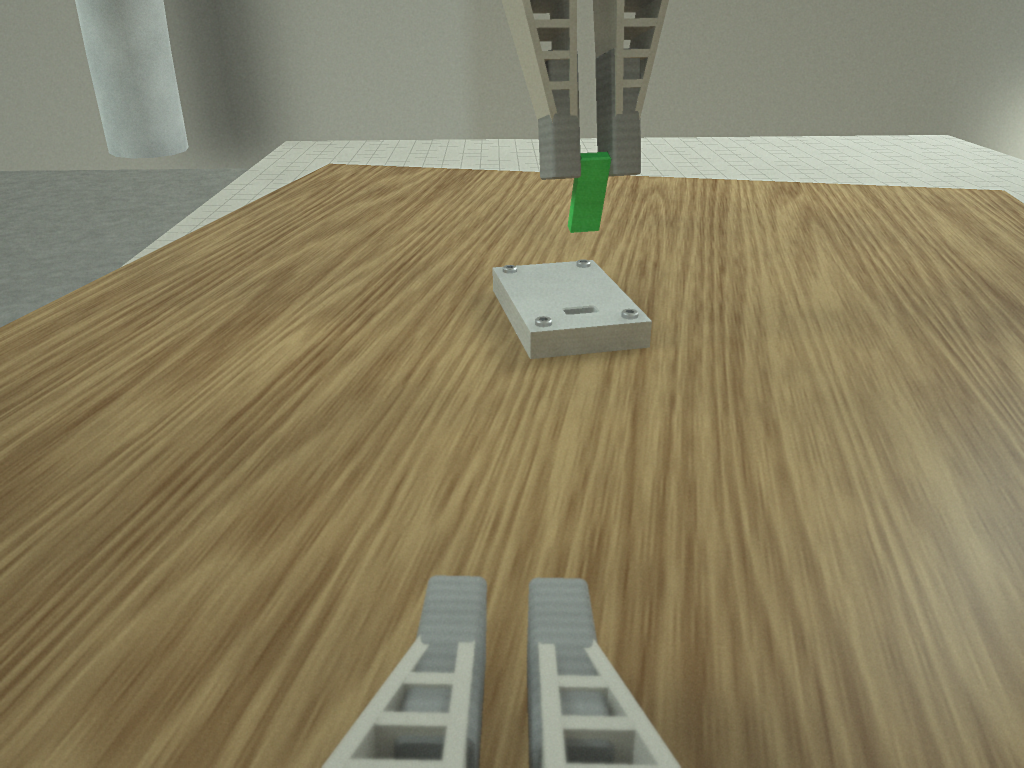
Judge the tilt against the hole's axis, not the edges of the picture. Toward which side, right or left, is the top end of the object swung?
right

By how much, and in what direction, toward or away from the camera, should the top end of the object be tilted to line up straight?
19° away from the camera

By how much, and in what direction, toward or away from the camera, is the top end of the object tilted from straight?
19° toward the camera
